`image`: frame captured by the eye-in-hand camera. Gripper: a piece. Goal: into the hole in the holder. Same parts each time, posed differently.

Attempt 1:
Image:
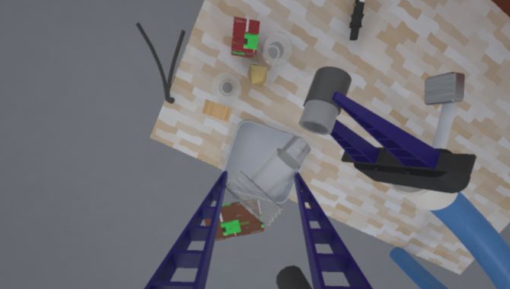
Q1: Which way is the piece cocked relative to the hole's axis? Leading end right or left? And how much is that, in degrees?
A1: 20.4° right

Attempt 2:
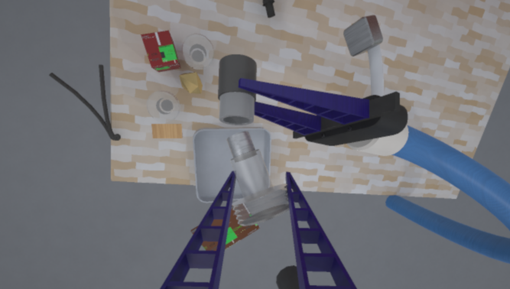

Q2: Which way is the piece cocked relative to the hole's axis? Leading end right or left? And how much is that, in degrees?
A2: 21.7° left

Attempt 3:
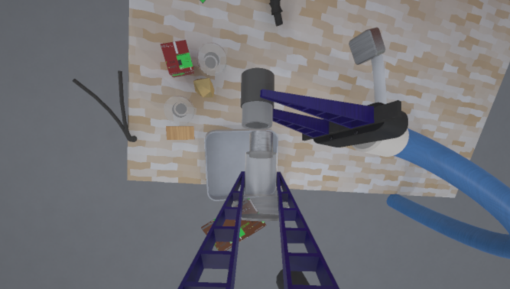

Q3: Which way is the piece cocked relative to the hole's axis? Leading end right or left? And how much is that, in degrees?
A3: 0.0°
